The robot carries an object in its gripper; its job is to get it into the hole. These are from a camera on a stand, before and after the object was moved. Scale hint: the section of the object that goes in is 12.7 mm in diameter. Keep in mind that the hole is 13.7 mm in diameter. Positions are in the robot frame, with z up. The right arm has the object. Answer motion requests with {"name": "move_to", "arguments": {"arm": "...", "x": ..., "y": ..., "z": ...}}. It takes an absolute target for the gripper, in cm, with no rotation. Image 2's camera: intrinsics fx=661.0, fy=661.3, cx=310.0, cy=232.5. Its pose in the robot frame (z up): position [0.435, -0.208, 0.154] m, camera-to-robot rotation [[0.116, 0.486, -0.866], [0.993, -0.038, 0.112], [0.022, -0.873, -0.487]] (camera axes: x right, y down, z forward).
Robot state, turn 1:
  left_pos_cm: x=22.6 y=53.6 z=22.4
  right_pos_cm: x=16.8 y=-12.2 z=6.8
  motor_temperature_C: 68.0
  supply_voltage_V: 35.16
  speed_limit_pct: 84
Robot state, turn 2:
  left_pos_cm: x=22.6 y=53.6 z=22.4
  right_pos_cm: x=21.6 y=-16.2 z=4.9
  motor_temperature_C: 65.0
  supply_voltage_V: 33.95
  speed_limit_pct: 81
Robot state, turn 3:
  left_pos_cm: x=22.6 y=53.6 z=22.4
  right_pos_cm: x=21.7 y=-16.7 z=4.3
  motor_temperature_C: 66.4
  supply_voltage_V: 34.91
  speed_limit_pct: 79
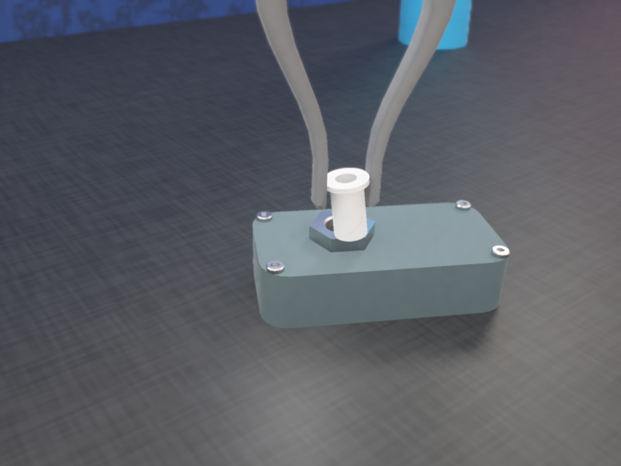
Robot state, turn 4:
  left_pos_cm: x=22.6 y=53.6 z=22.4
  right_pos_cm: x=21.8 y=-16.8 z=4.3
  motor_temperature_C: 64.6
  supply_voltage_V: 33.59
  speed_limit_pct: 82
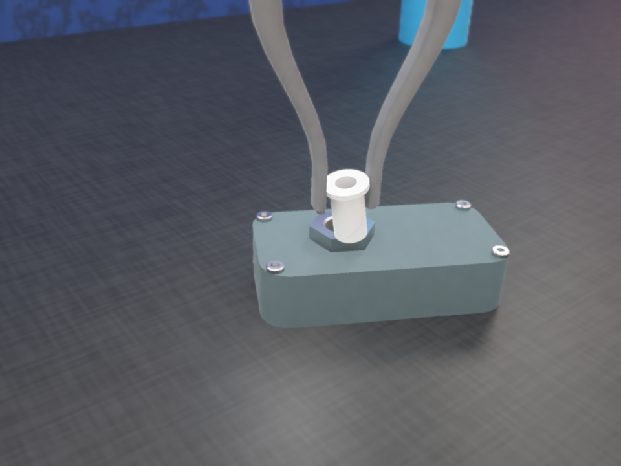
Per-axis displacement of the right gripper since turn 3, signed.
x=0.1 y=-0.1 z=0.0
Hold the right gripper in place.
{"name": "move_to", "arguments": {"arm": "right", "x": 21.8, "y": -16.8, "z": 4.3}}
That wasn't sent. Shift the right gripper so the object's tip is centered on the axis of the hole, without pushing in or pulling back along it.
{"name": "move_to", "arguments": {"arm": "right", "x": 20.8, "y": -17.0, "z": 4.3}}
